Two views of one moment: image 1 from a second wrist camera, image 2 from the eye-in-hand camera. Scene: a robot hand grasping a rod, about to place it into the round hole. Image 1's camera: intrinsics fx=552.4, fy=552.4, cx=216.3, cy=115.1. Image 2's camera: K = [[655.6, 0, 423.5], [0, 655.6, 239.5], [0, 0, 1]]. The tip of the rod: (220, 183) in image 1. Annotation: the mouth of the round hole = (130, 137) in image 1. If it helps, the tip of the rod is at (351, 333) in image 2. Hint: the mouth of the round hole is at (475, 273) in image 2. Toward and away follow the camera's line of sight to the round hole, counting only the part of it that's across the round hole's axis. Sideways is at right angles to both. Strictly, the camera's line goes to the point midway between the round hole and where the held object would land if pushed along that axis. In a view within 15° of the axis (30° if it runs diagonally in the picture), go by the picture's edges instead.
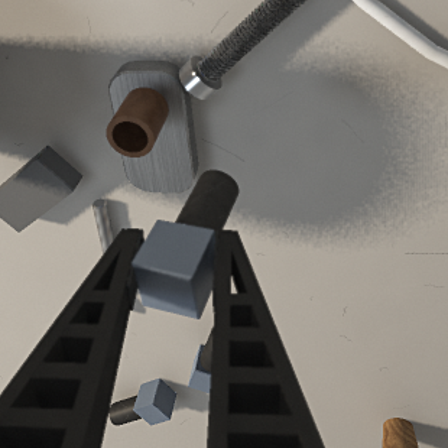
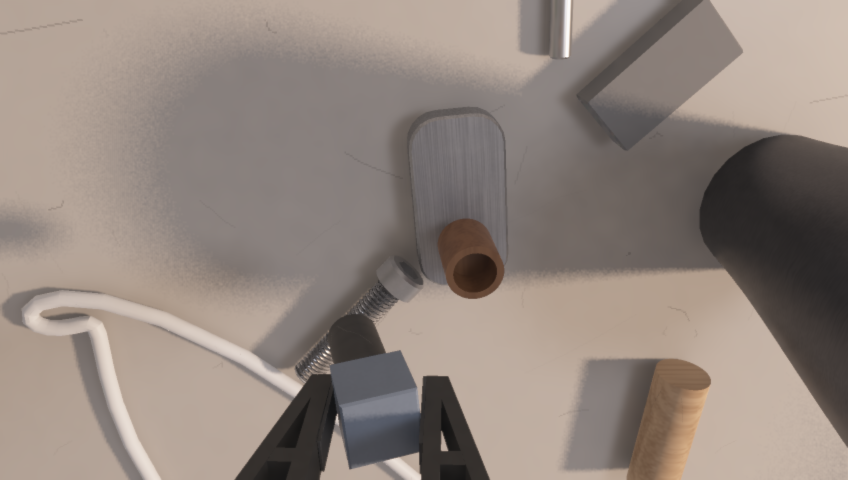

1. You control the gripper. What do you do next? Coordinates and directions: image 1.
Tilt the rod's rear end 7 degrees right and 7 degrees toward the camera, pivoting on its tip. Move the rod 33 mm left and 16 mm away from the camera. Then push it straight in.
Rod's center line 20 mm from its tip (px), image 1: (197, 230)
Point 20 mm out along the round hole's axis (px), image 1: (111, 171)
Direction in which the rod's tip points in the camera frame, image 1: [0.33, -0.55, 0.77]
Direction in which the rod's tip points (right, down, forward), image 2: [-0.25, -0.34, 0.91]
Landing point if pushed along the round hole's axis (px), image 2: (351, 288)
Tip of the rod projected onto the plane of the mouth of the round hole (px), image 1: (232, 139)
